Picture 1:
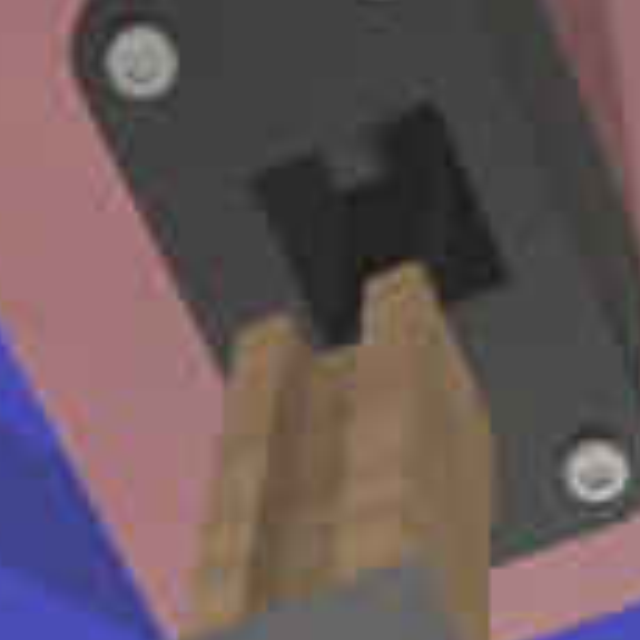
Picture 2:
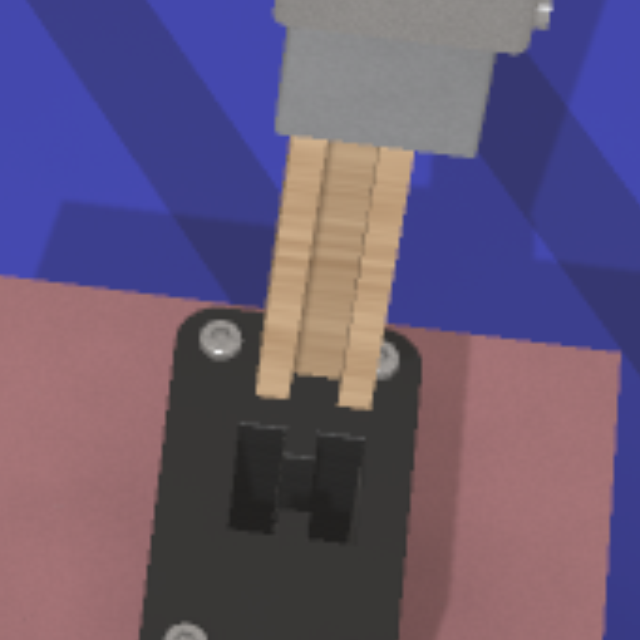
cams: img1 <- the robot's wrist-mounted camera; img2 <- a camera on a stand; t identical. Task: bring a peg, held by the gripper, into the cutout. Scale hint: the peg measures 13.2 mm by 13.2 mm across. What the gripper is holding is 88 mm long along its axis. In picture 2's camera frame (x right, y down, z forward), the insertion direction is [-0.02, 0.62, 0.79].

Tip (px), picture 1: (366, 380)
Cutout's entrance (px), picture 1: (380, 230)
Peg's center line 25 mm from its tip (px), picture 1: (349, 552)
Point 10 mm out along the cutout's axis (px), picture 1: (375, 282)
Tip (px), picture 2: (317, 355)
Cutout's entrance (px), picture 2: (297, 483)
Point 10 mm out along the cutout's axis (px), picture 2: (304, 436)
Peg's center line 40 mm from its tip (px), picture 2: (350, 149)
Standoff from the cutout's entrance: 27 mm
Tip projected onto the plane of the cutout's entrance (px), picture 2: (297, 483)
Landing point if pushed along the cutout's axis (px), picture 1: (381, 230)
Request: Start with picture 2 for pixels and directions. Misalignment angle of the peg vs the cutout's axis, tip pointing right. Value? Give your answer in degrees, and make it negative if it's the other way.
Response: 0.0
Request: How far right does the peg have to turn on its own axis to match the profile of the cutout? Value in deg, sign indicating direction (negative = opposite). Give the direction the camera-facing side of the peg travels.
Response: 0.0
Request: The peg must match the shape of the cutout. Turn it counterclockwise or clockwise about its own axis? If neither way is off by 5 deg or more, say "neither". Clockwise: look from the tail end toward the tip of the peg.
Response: neither
